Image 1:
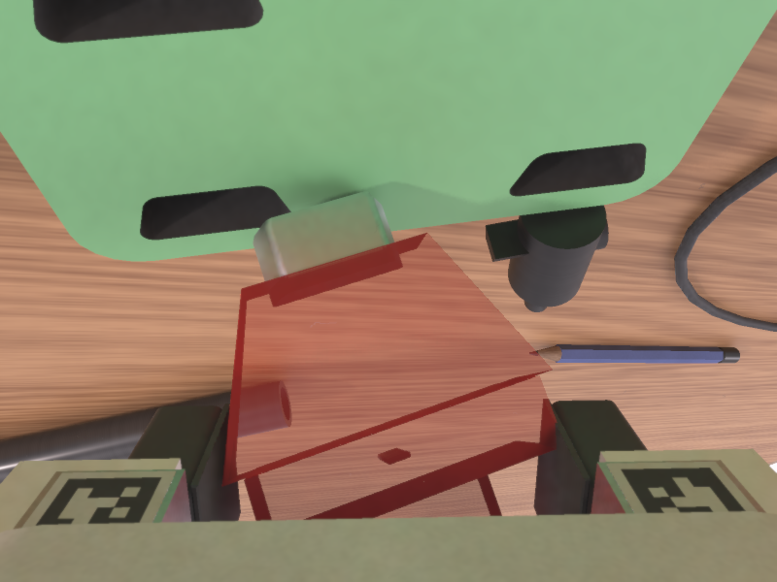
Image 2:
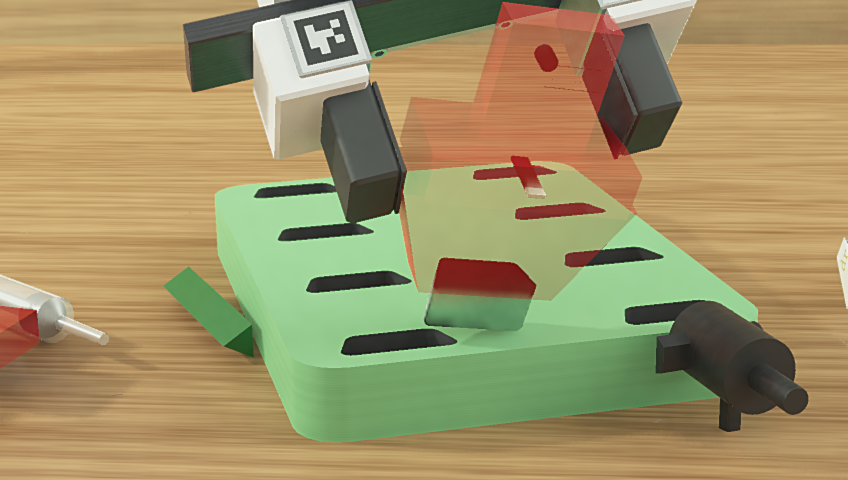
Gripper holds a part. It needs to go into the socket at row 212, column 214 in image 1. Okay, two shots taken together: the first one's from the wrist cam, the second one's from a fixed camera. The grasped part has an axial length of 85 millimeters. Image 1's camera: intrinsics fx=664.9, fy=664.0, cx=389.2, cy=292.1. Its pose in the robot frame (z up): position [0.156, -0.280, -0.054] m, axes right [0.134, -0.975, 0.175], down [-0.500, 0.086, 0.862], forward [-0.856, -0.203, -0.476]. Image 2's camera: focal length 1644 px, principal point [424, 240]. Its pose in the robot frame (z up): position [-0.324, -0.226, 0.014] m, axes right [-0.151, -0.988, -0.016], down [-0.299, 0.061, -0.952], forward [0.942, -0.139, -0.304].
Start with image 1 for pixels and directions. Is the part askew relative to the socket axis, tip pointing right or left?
left
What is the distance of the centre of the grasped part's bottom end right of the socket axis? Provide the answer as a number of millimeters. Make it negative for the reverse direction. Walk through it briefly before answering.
Tip at [317, 212], socket at [214, 212]
Gap along the axis ≈ 3.9 mm
Pushed straight in, it lands at [314, 196]
Its miss has a component of 101.6 px right
Scale that way ≈ 5.35 px/mm
Offset = 101.6 / 5.35 = 19.0 mm
So: 19.0
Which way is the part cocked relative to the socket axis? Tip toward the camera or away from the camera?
toward
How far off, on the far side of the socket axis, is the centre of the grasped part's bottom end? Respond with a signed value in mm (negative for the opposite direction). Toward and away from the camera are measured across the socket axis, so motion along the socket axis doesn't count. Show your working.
Image 1: tip at [317, 212], socket at [214, 212]
Image 2: tip at [468, 316], socket at [395, 341]
Let g be the gap along the axis, d the offset away from image 1's camera, and s the offset to the right in image 1
s ≈ 19.0 mm
In image 1 it looks 0.5 mm out along the axis: 0.8 g + 0.6 d - 0.05 s = 0.5
In image 2 it looks 5.6 mm out along the axis: 0.93 g - 0.36 d + 0.06 s = 5.6
Solving: g = 3.8 mm, d = -2.6 mm
So: -2.6
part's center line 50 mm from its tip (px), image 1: [403, 471]
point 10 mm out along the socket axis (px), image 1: [216, 257]
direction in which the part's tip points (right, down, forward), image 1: [-0.32, -0.94, 0.14]
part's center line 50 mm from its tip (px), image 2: [522, 149]
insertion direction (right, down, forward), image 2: [0.02, 0.95, 0.30]
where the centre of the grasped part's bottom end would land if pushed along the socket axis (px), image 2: [468, 331]
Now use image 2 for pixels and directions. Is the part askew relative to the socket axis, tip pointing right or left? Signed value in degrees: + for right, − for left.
-14
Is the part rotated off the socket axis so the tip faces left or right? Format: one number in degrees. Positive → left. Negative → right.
14
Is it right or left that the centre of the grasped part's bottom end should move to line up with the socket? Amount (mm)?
left, 18.2 mm
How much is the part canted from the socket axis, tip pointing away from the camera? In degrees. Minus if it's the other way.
16
